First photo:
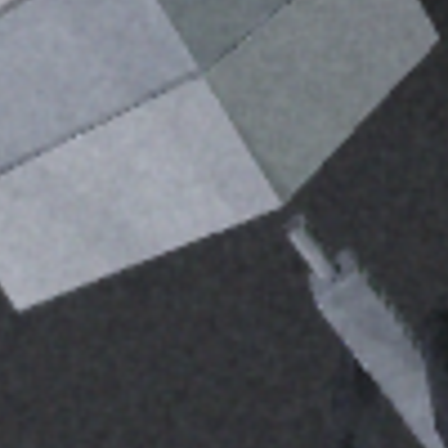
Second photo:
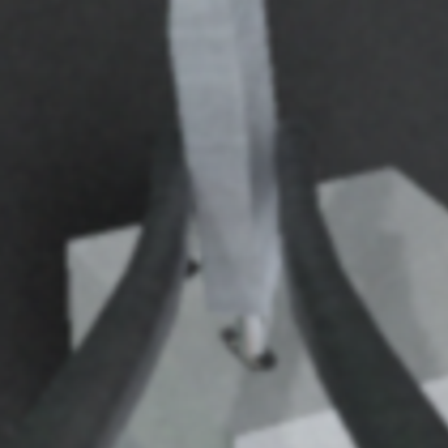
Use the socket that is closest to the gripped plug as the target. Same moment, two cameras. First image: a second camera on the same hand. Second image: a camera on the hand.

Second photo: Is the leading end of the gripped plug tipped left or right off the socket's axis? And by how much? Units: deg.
6 degrees right

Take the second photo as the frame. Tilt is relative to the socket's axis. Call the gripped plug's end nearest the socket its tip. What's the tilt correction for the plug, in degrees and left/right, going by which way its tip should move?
6° left

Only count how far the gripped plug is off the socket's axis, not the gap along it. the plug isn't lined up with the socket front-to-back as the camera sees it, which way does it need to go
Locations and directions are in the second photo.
back, away from the camera

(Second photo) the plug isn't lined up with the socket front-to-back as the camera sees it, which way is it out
forward, toward the camera

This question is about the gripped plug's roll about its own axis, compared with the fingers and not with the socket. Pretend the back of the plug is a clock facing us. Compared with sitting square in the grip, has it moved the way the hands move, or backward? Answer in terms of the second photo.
It has moved the way the hands move, 10°.

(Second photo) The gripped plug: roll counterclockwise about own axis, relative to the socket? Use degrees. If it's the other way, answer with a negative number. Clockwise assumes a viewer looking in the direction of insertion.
-37

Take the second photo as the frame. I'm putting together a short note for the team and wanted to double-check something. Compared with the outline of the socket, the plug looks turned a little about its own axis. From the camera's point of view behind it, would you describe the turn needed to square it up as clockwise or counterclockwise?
Counterclockwise
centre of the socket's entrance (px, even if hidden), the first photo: [281, 168]
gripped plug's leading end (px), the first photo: [294, 222]
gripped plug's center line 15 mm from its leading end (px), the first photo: [374, 328]
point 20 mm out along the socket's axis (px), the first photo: [370, 313]
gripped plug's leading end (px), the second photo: [257, 334]
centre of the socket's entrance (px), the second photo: [248, 348]
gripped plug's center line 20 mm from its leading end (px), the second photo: [236, 165]
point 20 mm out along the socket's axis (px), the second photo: [248, 180]
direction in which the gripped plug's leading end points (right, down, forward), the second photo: [0.11, 0.88, 0.47]
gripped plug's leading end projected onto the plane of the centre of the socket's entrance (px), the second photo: [257, 374]
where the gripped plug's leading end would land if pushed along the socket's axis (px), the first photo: [271, 185]
